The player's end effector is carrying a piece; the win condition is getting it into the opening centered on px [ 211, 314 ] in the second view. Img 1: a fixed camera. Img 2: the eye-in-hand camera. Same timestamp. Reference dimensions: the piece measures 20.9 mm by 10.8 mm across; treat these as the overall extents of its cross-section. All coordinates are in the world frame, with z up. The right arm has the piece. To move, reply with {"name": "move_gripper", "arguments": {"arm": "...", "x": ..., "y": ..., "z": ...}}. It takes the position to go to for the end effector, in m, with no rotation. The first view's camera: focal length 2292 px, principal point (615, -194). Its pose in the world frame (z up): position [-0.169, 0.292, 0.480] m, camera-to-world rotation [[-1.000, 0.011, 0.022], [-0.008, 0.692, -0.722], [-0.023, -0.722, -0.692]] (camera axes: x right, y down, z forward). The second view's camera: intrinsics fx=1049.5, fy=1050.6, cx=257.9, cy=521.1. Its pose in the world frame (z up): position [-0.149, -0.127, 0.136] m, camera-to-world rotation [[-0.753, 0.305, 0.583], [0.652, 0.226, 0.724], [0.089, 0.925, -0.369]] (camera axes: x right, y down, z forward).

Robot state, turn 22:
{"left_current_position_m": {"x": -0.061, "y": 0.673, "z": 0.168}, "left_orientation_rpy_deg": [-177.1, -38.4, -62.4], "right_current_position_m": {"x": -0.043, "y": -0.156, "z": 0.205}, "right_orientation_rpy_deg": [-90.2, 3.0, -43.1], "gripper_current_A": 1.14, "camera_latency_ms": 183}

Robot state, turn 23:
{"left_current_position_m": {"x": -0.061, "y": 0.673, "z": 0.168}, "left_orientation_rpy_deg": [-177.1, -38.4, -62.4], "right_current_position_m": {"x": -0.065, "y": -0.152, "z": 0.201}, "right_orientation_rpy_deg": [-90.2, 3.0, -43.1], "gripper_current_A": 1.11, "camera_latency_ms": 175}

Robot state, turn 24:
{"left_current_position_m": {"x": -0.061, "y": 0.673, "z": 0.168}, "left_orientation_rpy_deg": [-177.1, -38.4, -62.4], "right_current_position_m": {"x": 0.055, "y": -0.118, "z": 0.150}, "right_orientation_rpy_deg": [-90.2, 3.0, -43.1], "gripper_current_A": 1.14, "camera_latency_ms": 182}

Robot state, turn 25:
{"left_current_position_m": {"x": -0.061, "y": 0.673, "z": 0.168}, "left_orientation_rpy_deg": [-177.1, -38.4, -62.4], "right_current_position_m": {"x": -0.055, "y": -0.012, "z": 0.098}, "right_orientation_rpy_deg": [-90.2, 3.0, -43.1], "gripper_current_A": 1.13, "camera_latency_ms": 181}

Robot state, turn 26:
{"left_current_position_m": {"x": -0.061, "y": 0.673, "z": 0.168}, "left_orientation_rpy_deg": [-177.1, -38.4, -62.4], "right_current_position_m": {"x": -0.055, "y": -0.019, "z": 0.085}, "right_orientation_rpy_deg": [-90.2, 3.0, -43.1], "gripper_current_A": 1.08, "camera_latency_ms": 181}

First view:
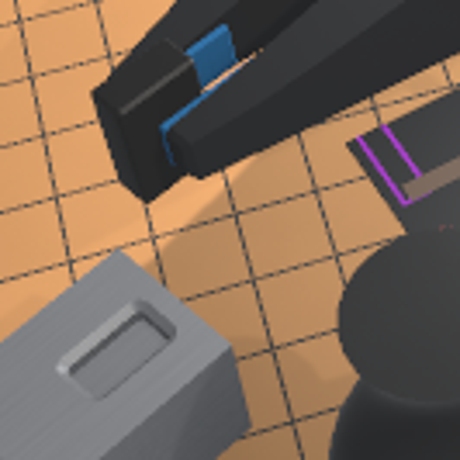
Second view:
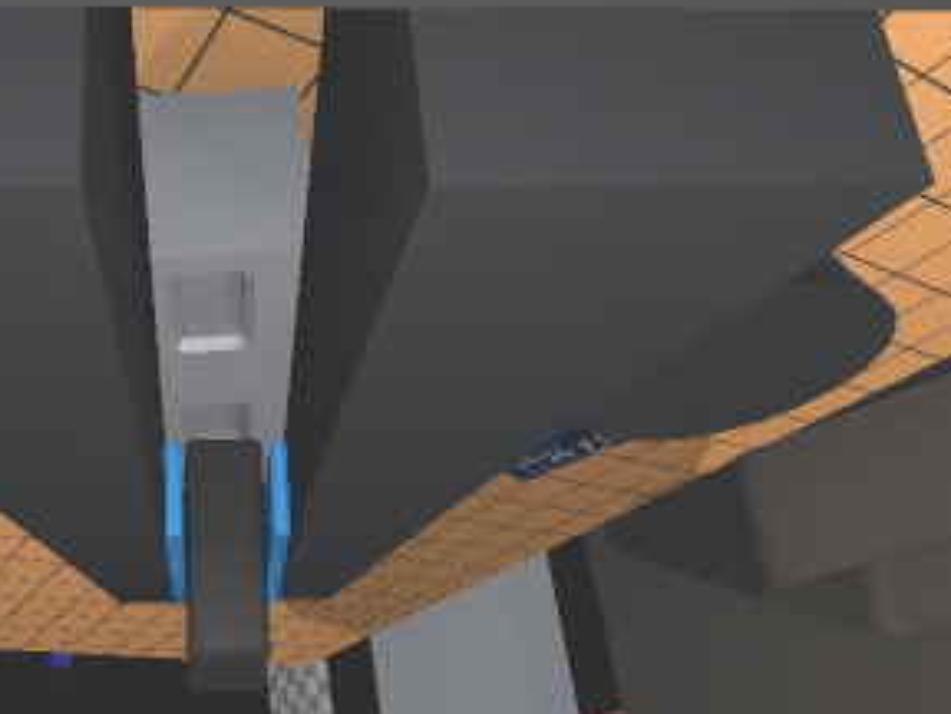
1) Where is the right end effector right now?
{"x": -0.055, "y": -0.019, "z": 0.085}
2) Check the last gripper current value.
1.08 A
